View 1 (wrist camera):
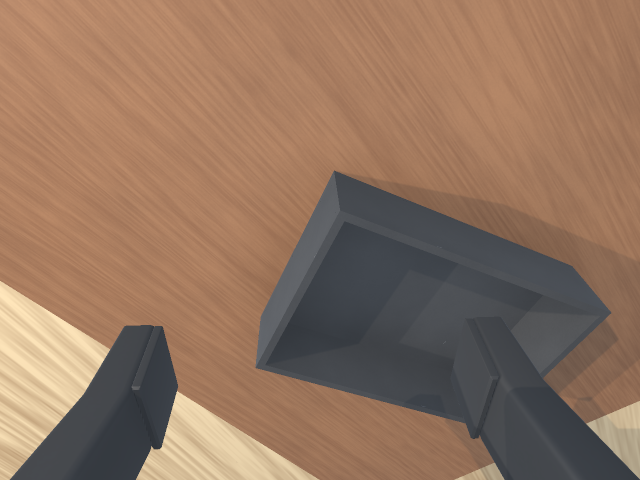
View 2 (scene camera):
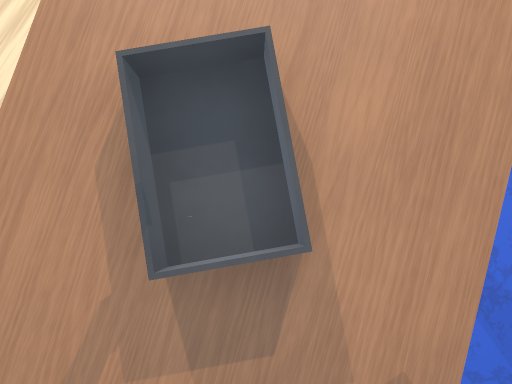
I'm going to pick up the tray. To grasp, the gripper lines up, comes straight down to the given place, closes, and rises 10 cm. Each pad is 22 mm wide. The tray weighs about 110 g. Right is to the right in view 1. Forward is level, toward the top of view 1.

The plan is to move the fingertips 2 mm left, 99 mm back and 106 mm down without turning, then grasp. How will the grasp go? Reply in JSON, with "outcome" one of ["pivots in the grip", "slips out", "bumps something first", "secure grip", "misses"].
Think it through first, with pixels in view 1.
Open fingertips: (243, 334) and (369, 331)
Their height above the table: 18 mm
Way in: clear.
The fingers overlap it by 22 mm from their tips.
Width at the pads: 29 mm
Once gripped, the pads press on it about 20° from head-on.
Weight: about 110 g
Center of mass: (417, 307), 82 mm horizontally from the middle of where it's gripped
The pads can hold that.
Answer: {"outcome": "secure grip"}

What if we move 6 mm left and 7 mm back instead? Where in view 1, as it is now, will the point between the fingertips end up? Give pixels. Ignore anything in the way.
(291, 372)

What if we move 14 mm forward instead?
(315, 311)

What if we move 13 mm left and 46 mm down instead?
(274, 249)

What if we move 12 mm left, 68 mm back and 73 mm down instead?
(286, 335)
